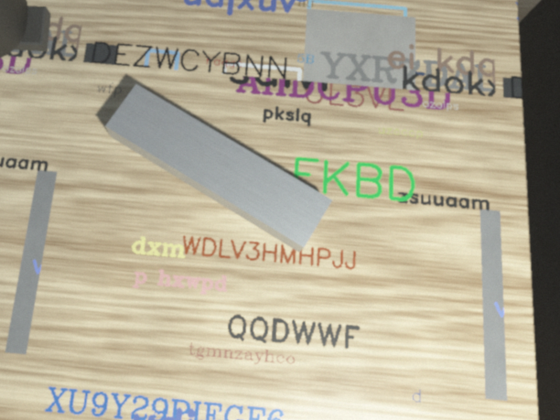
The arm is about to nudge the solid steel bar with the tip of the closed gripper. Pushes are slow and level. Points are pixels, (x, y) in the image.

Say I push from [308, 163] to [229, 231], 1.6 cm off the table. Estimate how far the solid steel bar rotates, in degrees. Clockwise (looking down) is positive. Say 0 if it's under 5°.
35
